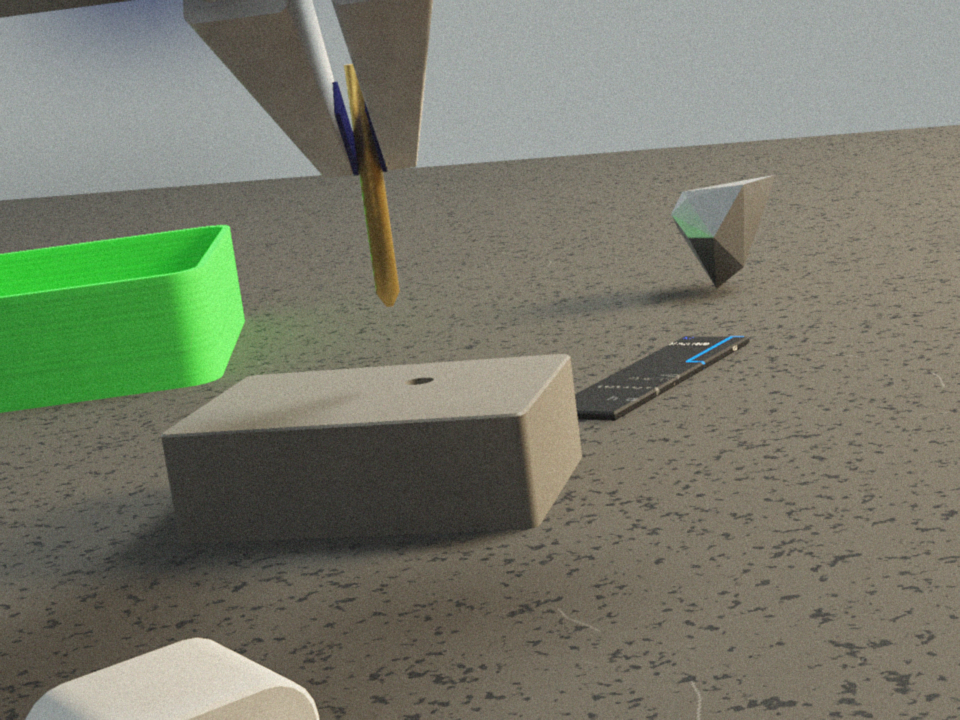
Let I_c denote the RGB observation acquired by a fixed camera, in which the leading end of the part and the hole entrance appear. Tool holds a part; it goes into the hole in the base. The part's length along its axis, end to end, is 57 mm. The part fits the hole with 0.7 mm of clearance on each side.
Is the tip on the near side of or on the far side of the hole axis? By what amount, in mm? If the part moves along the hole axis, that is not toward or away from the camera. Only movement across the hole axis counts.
2 mm to the near side
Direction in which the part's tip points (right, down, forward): [0.13, 0.97, 0.22]
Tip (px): (389, 306)
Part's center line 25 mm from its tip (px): (374, 201)
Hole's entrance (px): (419, 381)
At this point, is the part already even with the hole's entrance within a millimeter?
No
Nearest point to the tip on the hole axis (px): (408, 302)
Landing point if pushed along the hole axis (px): (400, 385)
